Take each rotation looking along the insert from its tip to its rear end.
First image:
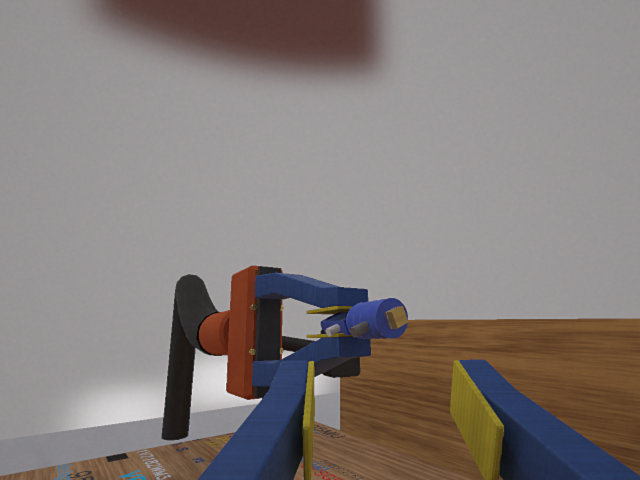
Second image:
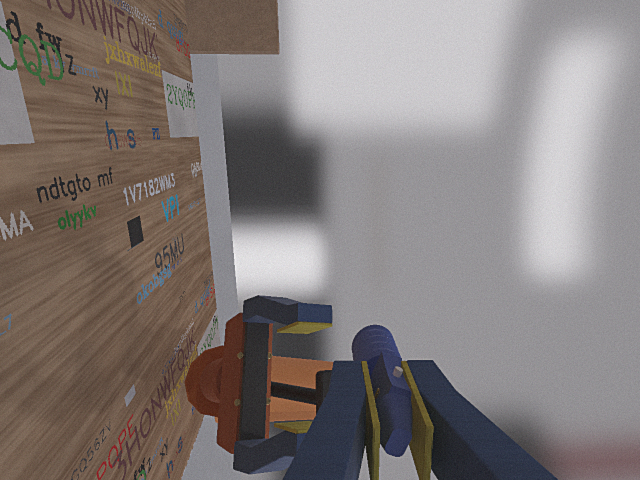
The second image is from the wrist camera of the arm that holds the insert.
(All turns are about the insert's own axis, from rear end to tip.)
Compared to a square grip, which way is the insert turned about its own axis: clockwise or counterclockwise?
Counterclockwise
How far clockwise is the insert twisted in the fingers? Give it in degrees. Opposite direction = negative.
-21
